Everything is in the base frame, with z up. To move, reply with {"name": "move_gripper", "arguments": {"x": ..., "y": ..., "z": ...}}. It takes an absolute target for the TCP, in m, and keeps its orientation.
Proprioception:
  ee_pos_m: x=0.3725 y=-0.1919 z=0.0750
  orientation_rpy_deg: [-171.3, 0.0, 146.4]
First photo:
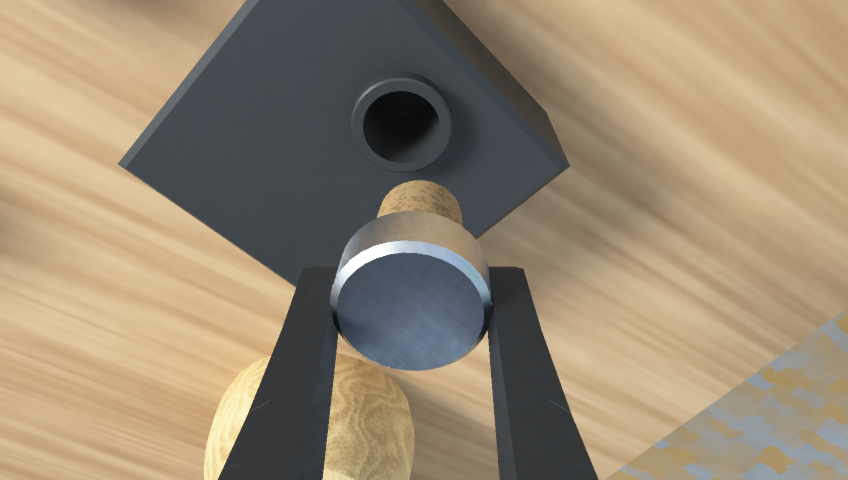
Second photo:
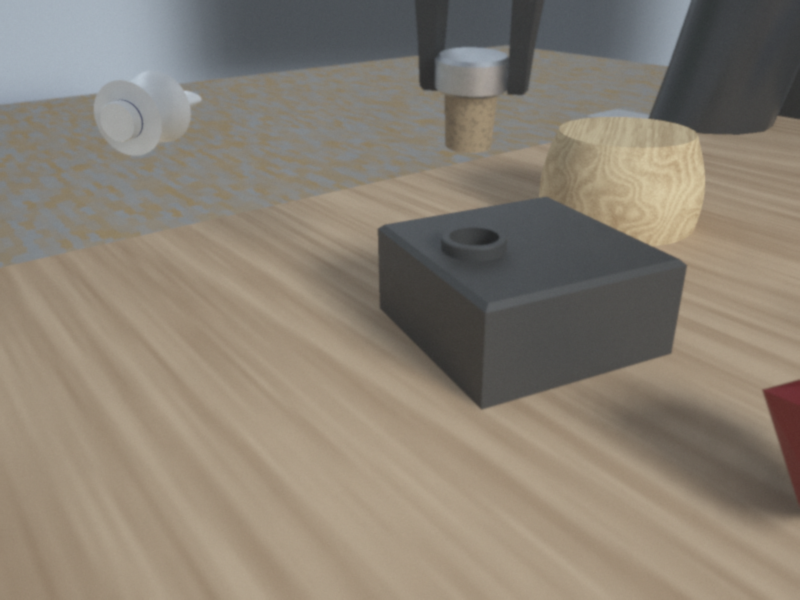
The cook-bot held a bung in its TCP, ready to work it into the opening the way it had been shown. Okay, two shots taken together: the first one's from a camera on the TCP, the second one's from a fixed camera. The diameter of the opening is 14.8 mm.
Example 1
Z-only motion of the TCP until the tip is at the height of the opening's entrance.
{"name": "move_gripper", "arguments": {"x": 0.3725, "y": -0.1919, "z": 0.0492}}
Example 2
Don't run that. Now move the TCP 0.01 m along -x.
{"name": "move_gripper", "arguments": {"x": 0.3625, "y": -0.1919, "z": 0.0750}}
